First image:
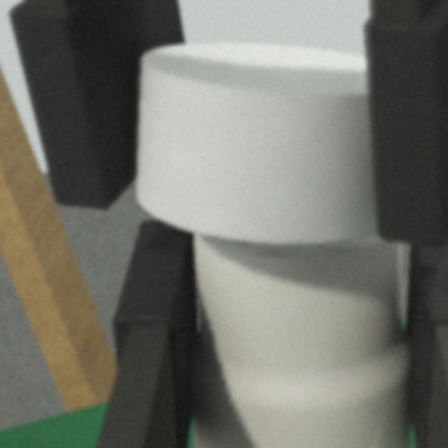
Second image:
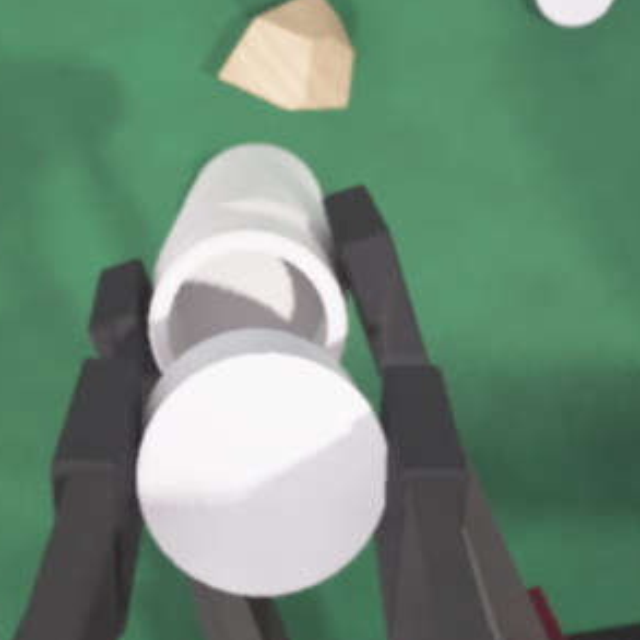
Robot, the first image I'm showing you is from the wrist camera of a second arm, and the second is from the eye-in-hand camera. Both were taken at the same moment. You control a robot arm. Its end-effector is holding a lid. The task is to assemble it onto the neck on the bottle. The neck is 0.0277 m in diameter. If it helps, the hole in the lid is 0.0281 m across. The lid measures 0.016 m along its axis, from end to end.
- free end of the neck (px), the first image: (298, 214)
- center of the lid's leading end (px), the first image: (268, 200)
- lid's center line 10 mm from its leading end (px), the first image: (275, 118)
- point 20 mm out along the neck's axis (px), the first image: (295, 66)
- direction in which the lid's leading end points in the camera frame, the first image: [-0.08, 0.96, 0.26]
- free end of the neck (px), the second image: (247, 328)
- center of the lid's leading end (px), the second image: (254, 439)
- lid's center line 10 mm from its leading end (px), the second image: (260, 461)
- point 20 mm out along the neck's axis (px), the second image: (244, 370)
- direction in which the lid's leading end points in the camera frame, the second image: [-0.06, -0.17, 0.98]
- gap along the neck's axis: 6.7 mm
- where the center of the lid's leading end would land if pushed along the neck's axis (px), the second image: (255, 422)
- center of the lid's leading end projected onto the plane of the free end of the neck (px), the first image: (270, 253)
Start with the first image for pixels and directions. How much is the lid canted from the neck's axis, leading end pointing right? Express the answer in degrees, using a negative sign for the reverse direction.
-6
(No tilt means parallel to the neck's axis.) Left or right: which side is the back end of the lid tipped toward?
Right
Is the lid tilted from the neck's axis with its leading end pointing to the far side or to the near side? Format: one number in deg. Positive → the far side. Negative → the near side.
-2
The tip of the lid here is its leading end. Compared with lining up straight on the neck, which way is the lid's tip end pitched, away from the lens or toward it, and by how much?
Toward the lens, 2°
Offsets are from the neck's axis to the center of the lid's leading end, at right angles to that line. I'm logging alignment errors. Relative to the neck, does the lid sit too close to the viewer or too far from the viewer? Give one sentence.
It sits too close to the viewer.
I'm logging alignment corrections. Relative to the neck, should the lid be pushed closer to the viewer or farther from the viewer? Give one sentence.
It should be pushed farther from the viewer.
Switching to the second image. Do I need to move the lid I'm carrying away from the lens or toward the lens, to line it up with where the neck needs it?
I need to move it toward the lens.
